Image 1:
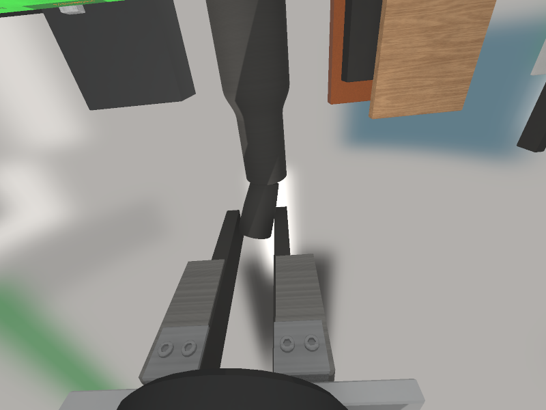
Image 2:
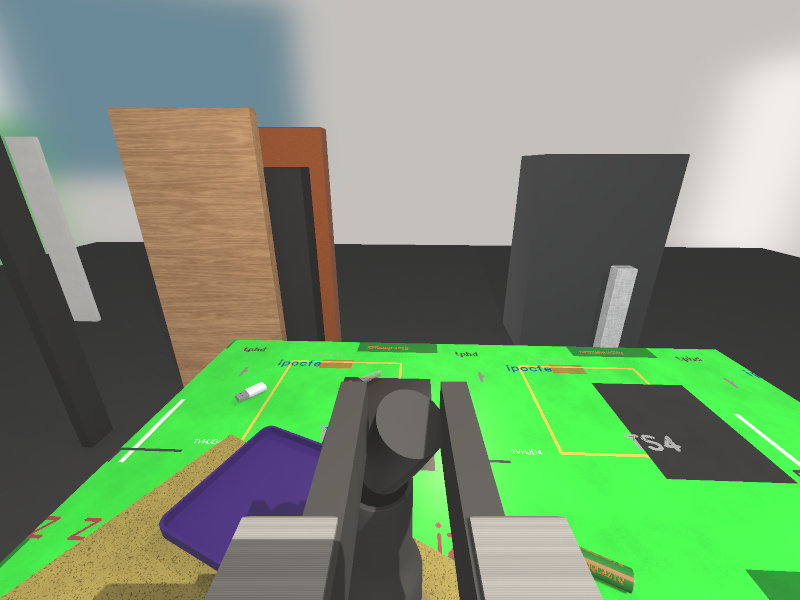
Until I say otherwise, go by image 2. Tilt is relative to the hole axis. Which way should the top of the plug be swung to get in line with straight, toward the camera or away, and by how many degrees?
Away from the camera, 21°

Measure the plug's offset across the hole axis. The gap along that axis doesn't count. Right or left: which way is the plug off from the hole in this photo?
It's off to the right.

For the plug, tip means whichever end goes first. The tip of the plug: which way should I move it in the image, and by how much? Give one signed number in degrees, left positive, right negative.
-15°

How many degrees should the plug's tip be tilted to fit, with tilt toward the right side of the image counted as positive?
15°

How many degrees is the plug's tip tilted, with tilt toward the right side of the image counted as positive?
-15°

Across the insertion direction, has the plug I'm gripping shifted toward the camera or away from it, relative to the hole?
It has shifted away from the camera.

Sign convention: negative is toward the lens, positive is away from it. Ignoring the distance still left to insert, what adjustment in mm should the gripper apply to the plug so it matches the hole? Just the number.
-1.3
